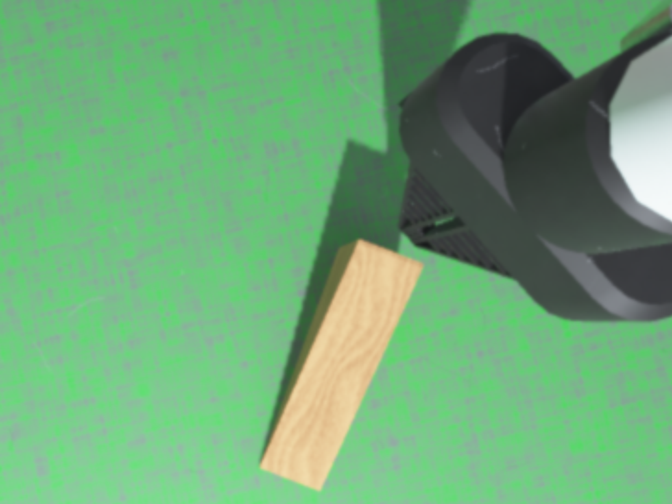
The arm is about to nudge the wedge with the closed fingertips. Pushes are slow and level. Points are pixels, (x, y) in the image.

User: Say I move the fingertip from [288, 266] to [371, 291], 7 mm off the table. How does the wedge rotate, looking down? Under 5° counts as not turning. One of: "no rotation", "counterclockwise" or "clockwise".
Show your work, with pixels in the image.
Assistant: In the image, it goes mostly right.
The center of mass is at [346, 336].
The push's line passes above the center of mass.
Pushing right, above the center of mass, turns it clockwise.
Answer: clockwise
